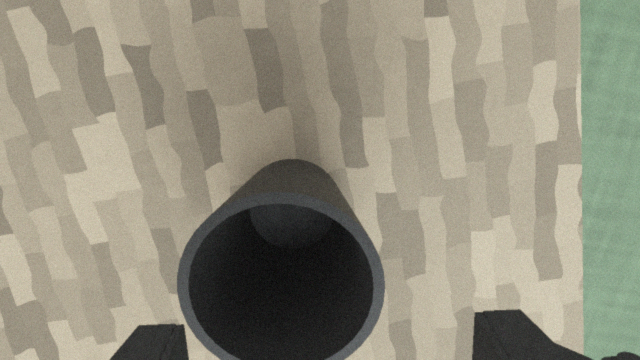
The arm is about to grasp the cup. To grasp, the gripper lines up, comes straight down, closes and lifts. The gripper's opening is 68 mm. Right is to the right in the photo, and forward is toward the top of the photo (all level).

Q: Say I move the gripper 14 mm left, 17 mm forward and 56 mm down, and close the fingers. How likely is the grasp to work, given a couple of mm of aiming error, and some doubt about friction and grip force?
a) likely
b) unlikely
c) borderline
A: a

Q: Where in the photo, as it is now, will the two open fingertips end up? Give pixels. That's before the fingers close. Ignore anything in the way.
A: (183, 205) and (385, 197)

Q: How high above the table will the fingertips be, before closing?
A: 51 mm
